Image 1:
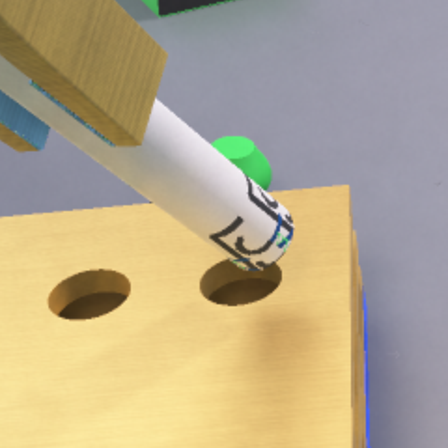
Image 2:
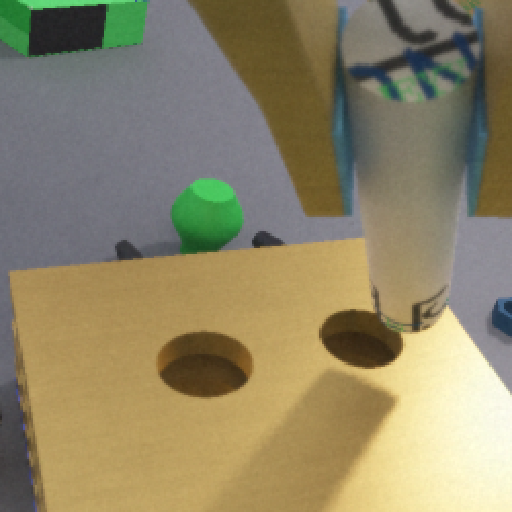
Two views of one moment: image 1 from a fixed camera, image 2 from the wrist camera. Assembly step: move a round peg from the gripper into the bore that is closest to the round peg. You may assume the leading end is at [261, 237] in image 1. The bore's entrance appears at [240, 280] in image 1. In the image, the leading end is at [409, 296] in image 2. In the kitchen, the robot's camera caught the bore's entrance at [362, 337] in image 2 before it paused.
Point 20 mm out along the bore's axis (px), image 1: [226, 211]
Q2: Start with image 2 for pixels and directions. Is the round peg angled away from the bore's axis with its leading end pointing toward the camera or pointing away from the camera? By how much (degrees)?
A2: Away, 32.7°
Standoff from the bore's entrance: 14 mm
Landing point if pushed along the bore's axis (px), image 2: [396, 343]
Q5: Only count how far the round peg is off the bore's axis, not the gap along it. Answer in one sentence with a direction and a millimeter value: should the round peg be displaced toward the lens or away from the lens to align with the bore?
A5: It should be displaced 1 mm toward the lens.
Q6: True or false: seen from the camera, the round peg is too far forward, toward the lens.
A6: False
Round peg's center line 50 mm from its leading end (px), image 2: [410, 194]
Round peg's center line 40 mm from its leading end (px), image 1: [159, 155]
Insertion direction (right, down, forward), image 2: [-0.22, 0.80, 0.55]
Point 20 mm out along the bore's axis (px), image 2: [378, 271]
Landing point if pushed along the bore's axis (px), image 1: [270, 286]
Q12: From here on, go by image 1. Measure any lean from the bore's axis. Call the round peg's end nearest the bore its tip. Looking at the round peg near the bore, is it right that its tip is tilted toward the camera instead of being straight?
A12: No
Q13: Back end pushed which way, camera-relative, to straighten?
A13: Away from the camera.
